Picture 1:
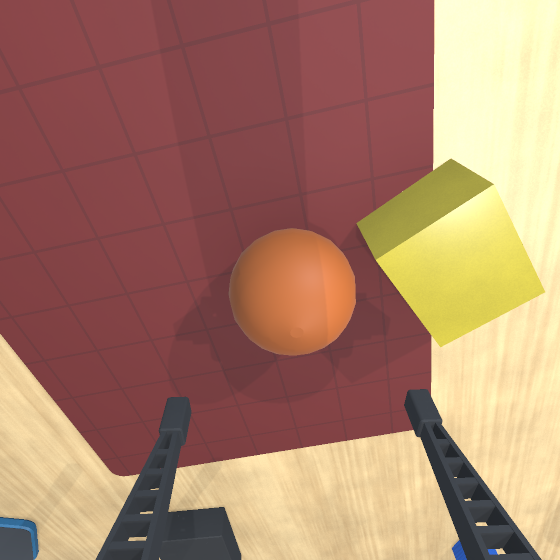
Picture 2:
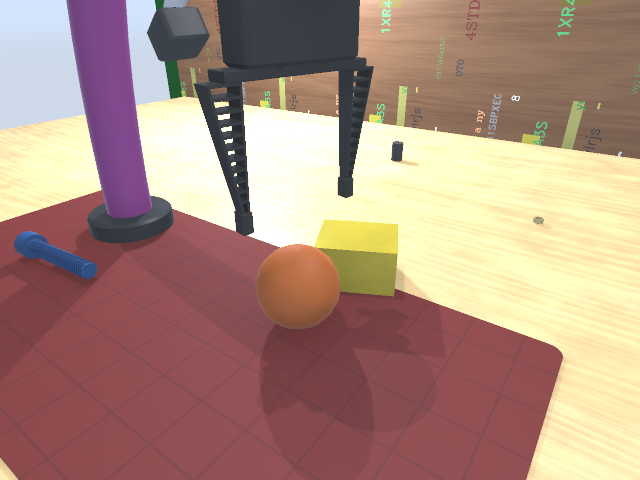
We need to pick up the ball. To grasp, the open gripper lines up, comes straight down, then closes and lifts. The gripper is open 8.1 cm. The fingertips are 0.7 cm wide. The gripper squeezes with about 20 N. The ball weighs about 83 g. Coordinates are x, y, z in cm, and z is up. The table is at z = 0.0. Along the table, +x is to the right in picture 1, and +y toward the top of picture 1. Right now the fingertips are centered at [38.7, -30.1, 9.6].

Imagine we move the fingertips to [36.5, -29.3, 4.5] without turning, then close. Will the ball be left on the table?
Yes
